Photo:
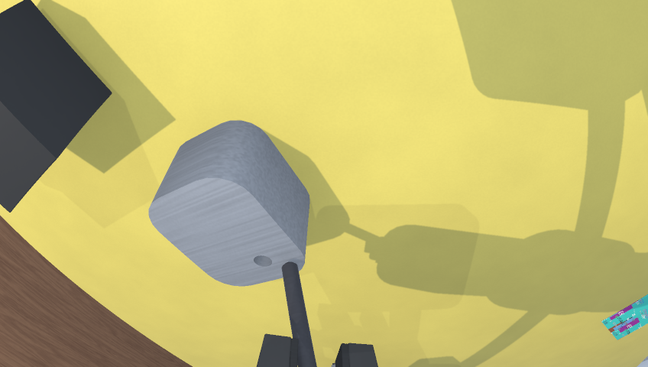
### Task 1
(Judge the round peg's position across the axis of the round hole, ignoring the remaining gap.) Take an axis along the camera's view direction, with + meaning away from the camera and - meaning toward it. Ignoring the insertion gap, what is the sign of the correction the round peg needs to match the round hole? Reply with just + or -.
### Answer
+

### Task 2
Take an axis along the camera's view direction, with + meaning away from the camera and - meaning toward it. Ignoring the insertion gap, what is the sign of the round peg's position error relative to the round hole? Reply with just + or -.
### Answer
-

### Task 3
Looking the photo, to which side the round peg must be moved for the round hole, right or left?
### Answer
Left

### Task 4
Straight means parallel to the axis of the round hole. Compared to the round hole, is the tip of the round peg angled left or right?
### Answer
Left.
